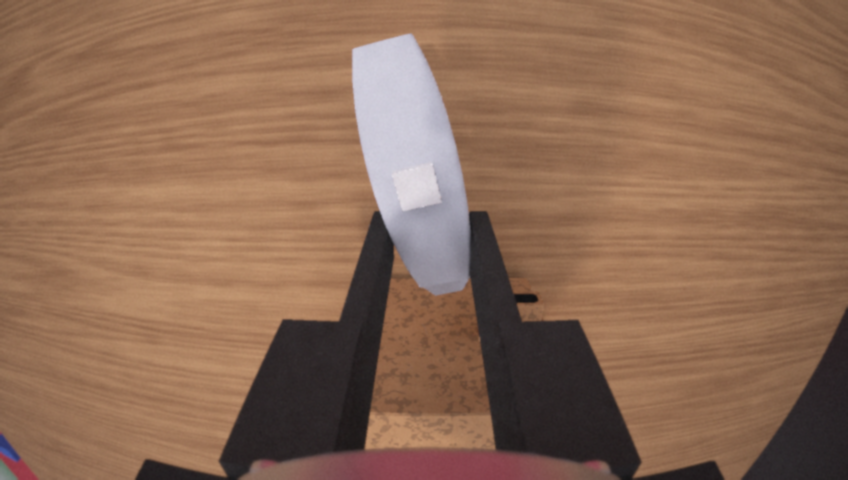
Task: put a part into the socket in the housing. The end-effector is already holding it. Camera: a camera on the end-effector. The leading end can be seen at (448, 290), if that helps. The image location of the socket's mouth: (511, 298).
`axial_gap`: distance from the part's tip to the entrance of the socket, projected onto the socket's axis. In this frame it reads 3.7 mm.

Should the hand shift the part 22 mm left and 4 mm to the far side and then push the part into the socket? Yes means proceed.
No. That move goes the wrong way. Swing the part's back end 13° right, pivoting on its leading end. Shift the part 22 mm right and 4 mm to the far side. Then push it straight in.
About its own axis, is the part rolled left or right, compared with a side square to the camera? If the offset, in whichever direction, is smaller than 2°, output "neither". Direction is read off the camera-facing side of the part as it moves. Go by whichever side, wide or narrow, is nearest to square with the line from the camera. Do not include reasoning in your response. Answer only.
left
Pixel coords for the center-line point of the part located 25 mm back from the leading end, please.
(431, 224)
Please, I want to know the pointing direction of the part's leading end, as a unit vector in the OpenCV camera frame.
[0.23, 0.88, 0.41]
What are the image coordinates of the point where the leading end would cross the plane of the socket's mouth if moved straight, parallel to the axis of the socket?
(448, 299)
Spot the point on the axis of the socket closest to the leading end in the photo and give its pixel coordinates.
(513, 289)
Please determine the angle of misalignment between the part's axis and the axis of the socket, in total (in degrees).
13
